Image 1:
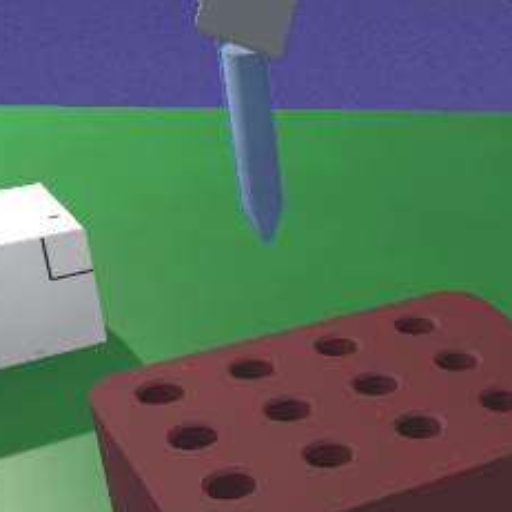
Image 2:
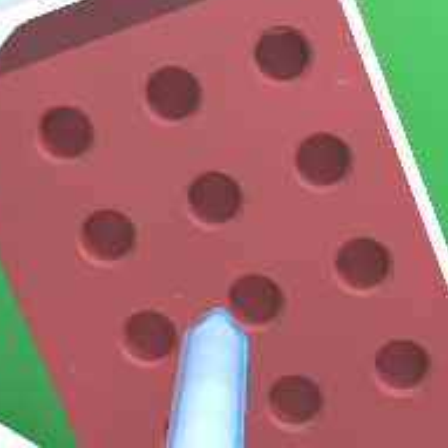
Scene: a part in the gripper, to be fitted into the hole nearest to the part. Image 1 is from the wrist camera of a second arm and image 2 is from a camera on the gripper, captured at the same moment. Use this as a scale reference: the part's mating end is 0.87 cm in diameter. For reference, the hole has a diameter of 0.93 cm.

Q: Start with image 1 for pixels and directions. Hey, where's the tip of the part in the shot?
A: (267, 241)
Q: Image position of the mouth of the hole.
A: (289, 407)
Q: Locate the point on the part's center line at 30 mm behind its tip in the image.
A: (248, 94)
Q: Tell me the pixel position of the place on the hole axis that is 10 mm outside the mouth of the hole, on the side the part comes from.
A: (284, 366)
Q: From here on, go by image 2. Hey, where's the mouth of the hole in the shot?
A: (213, 201)
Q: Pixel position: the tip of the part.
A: (218, 314)
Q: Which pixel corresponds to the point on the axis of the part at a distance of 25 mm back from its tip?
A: (206, 429)
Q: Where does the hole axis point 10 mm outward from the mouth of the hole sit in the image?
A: (212, 227)
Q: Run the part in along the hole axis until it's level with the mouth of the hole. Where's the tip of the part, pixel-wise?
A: (220, 198)
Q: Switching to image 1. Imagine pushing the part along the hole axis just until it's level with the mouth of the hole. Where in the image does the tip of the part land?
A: (286, 404)
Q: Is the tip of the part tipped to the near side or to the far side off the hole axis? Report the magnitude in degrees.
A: far side, 3°
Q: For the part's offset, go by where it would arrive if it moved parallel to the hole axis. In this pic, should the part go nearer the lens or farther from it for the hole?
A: Nearer
